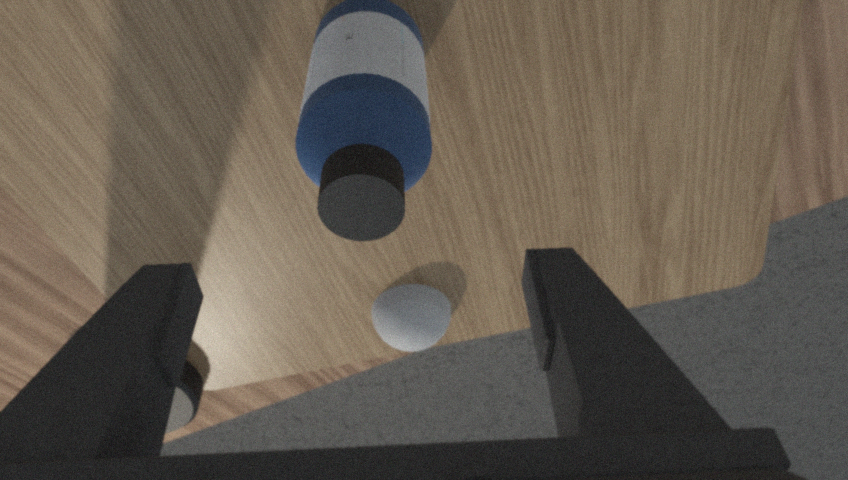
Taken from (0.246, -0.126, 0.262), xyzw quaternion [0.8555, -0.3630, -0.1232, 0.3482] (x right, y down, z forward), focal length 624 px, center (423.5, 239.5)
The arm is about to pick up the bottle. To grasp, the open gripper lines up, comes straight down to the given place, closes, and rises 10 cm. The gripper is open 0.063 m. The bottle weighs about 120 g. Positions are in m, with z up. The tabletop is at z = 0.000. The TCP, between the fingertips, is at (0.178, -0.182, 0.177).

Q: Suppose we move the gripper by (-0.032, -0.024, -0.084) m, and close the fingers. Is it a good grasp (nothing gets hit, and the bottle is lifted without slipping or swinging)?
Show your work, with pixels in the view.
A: Open fingertips: (266, 178) and (454, 171)
Their height above the table: 0.094 m
Way in: clear.
The fingers overlap it by 0.015 m from their tips.
Width at the pads: 0.027 m
Once gripped, the pads press on it head-on.
Weight: about 120 g
Center of mass: (366, 106), 0.002 m horizontally from the middle of where it's gripped
The pads can hold that.
Answer: Yes
